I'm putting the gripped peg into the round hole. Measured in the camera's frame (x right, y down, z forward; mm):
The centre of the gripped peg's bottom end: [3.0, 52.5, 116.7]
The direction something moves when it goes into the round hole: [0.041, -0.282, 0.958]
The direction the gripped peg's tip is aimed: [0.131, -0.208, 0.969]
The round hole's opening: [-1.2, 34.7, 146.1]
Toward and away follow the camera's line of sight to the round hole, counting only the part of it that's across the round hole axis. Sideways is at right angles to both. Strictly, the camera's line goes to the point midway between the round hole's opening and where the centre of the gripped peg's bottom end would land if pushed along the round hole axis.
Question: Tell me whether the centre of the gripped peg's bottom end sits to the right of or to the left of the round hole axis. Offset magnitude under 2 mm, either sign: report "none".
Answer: Right
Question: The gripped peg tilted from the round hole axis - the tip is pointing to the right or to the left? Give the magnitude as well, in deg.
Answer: 5° right
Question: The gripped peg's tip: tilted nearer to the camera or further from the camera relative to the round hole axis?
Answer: Further
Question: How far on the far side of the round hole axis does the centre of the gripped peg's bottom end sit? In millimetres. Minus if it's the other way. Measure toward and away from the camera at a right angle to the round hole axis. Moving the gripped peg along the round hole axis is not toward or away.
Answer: 9
